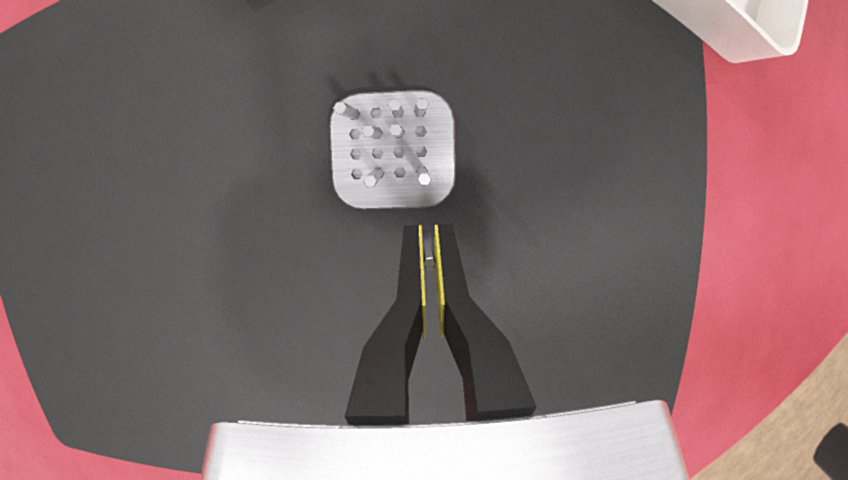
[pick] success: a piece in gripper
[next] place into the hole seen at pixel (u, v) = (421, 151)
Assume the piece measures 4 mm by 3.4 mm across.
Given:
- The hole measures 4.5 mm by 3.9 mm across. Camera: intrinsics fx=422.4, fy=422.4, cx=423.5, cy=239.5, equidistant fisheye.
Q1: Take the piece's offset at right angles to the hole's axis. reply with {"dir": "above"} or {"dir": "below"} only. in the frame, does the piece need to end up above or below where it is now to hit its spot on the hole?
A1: {"dir": "above"}

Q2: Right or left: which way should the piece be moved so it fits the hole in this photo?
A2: left
